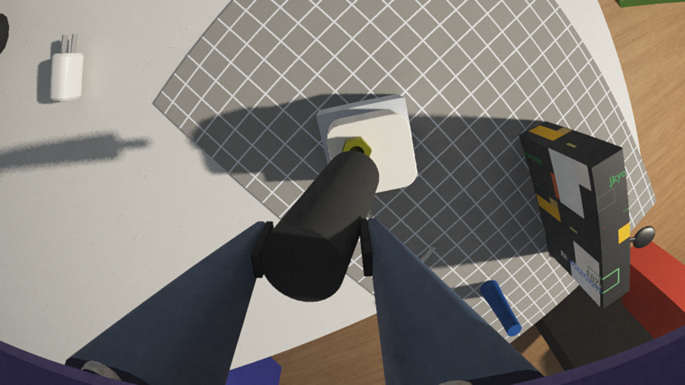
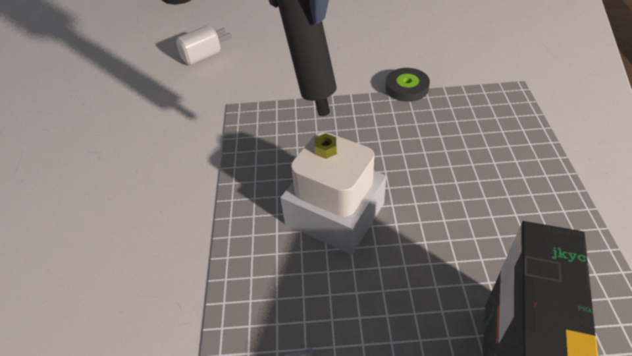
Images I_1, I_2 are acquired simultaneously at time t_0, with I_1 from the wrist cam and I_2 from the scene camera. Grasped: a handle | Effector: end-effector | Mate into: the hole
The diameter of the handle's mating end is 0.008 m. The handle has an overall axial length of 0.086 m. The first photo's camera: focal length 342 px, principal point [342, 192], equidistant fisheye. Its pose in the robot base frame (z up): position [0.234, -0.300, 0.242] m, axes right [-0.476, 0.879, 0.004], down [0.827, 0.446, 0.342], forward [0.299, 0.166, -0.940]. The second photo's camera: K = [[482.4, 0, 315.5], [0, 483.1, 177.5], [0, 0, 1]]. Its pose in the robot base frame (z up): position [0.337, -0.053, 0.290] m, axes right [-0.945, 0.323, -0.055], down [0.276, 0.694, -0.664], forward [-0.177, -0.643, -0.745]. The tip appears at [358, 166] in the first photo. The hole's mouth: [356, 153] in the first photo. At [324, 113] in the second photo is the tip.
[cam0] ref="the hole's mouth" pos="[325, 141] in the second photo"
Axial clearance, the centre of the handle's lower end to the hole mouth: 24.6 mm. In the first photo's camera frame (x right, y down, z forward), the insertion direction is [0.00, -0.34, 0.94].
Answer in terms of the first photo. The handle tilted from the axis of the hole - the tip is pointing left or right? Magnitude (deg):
12 degrees right

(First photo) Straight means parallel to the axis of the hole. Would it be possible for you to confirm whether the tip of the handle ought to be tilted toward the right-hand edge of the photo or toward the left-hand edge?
It ought to be tilted toward the left-hand edge.

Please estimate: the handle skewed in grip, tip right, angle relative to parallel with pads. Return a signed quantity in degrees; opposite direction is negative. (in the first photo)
12

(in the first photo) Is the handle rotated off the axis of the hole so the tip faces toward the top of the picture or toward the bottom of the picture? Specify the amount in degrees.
0 degrees
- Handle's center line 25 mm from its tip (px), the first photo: [348, 183]
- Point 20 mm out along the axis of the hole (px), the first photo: [358, 163]
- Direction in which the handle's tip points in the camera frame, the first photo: [0.20, -0.34, 0.92]
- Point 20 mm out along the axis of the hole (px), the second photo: [324, 118]
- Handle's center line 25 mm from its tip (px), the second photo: [315, 78]
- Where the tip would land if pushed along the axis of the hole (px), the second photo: [325, 141]
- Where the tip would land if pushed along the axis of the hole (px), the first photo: [356, 153]
